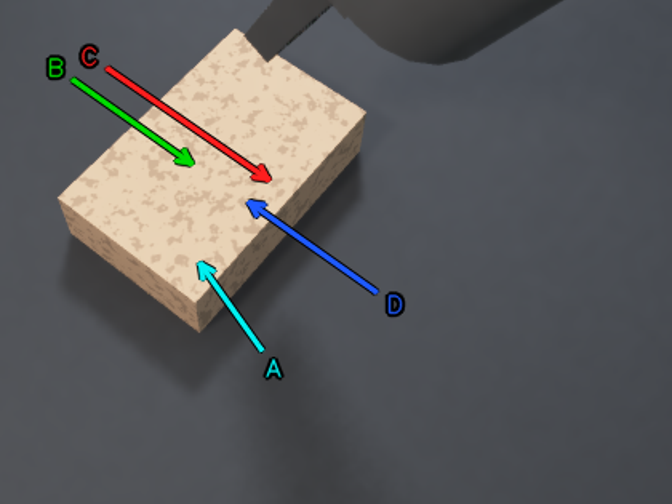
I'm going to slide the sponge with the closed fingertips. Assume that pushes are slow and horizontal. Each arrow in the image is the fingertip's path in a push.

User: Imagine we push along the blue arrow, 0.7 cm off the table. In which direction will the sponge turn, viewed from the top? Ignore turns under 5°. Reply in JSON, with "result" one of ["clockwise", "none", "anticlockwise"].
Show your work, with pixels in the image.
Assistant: The push goes from (375, 291) to (249, 202).
In the image, it goes mostly left.
The center of mass is at (218, 172). Projected to the push's height, it's at (218, 181).
The push's line passes through the center of mass.
Pushing left, through the center of mass, slides it with almost no turn.
Answer: {"result": "none"}
